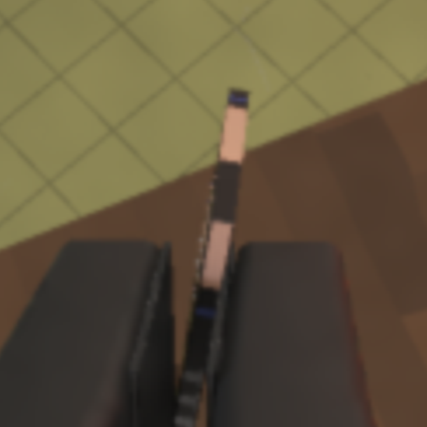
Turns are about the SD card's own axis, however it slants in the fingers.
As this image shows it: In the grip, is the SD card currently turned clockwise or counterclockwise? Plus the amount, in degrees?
clockwise, 11.1 degrees
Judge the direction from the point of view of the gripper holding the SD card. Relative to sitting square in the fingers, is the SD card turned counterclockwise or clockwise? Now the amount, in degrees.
clockwise, 11.1 degrees
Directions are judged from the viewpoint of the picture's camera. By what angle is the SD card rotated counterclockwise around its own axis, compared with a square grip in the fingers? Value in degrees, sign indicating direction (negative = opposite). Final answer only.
-11.1
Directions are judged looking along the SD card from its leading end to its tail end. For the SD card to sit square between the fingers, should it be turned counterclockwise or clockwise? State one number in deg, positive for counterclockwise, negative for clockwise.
-11.1
